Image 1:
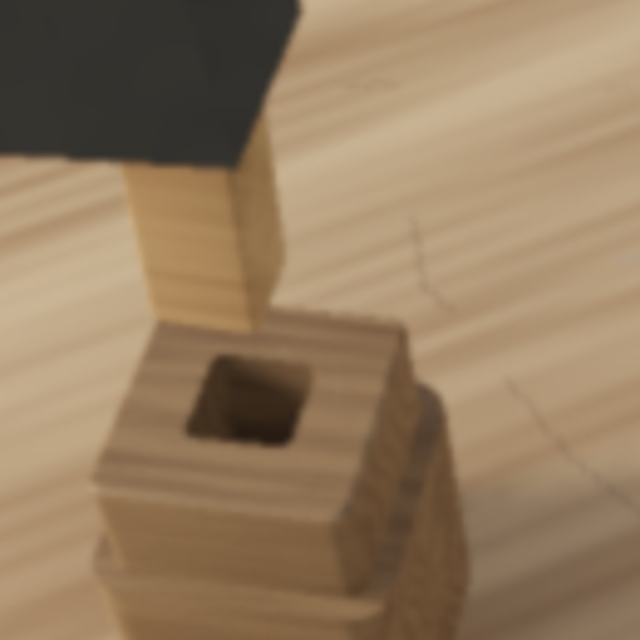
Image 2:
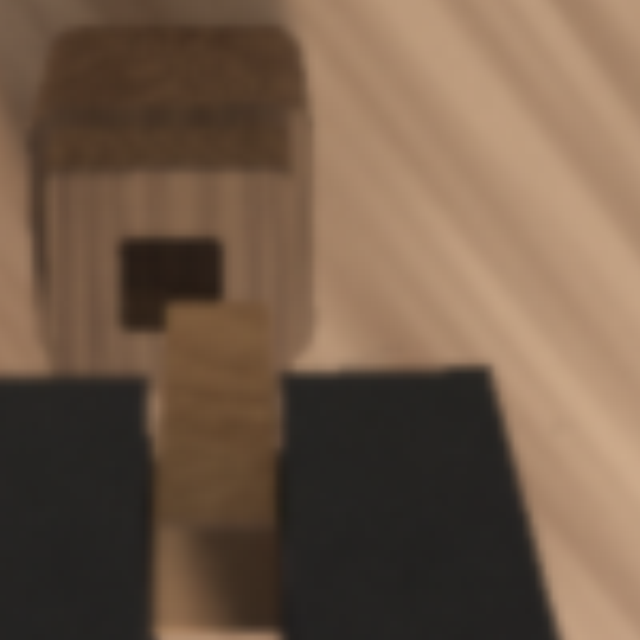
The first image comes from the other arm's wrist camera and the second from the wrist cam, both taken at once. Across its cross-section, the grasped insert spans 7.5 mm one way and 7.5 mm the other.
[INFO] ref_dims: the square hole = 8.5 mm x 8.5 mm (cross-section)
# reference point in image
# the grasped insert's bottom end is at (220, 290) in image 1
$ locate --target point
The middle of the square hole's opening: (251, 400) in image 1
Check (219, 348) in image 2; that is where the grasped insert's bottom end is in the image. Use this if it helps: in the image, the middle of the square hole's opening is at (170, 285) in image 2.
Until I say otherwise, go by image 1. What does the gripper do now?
Swing the grasped insert's back end 4° left, pivoting on its tip. Move the grasped insert 4.4 mm farther from the camera. Then slide it straight in.

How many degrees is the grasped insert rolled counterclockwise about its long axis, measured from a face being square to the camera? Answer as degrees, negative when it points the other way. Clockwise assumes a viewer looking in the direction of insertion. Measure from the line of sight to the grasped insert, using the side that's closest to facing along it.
-24
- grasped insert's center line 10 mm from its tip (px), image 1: (202, 184)
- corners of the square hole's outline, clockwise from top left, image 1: (214, 352), (319, 364), (289, 450), (180, 437)
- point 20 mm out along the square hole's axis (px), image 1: (200, 213)
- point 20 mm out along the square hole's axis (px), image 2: (165, 392)
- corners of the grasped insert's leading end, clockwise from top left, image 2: (167, 301), (270, 300), (270, 394), (169, 395)
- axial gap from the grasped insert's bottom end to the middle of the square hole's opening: 16.8 mm
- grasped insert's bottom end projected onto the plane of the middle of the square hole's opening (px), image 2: (218, 261)
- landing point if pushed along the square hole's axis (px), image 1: (262, 443)
